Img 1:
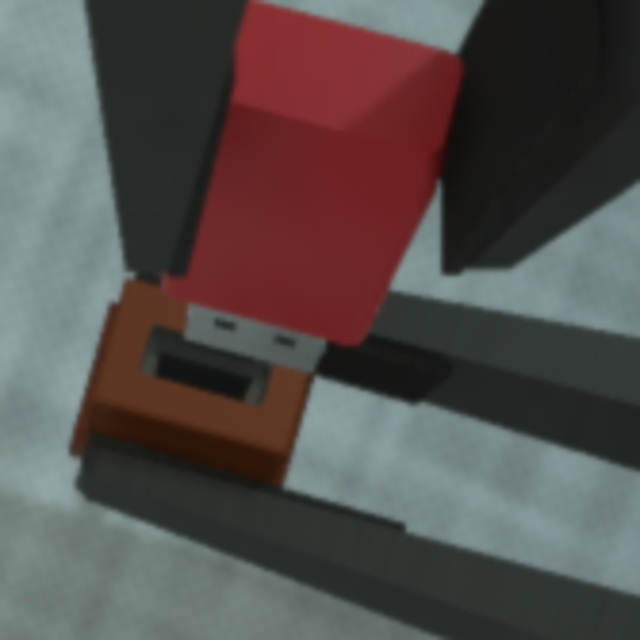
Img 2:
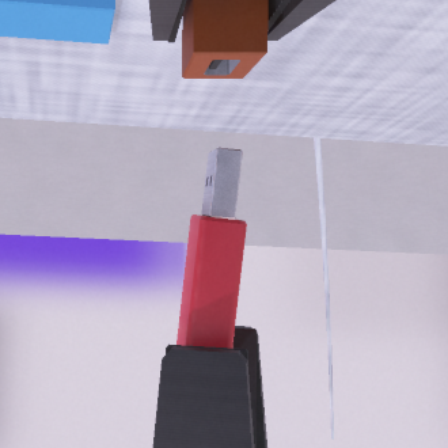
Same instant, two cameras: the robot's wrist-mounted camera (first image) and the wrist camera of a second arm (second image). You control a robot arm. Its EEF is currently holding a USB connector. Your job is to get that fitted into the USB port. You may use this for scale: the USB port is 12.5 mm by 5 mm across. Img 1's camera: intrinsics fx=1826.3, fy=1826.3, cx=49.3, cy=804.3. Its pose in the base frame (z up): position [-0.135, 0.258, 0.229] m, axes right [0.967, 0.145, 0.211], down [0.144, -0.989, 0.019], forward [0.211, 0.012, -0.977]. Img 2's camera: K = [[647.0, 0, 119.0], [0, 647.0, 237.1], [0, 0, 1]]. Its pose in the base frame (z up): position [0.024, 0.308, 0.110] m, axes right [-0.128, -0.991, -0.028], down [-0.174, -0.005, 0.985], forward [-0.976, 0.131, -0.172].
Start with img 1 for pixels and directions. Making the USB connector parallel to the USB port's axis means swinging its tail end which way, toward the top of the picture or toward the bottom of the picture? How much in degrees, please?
Down, 6.1°
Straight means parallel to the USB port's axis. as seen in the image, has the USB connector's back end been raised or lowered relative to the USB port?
it's been raised.
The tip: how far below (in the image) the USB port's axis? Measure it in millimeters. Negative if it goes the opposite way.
+1
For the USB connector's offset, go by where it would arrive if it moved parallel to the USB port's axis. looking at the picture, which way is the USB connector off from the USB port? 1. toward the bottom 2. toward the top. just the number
1
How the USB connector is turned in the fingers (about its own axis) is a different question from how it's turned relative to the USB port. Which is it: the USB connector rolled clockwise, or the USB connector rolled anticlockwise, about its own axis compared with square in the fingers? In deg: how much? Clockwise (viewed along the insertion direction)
Clockwise, 15.8°
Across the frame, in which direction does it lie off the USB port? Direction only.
right
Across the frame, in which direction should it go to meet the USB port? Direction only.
left
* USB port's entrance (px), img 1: (206, 365)
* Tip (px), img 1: (253, 333)
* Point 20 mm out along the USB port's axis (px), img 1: (226, 306)
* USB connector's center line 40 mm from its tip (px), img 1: (326, 110)
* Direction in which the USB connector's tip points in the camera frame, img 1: [-0.01, 0.12, 0.99]
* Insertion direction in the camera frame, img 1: [0.00, 0.01, 1.00]
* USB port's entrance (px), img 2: (221, 67)
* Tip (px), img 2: (224, 151)
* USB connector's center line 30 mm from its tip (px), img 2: (206, 315)
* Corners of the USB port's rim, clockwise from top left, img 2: (212, 59), (241, 59), (229, 75), (203, 75)
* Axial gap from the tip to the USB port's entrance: 16 mm
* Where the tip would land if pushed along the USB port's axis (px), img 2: (225, 64)
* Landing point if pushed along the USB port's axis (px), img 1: (235, 376)
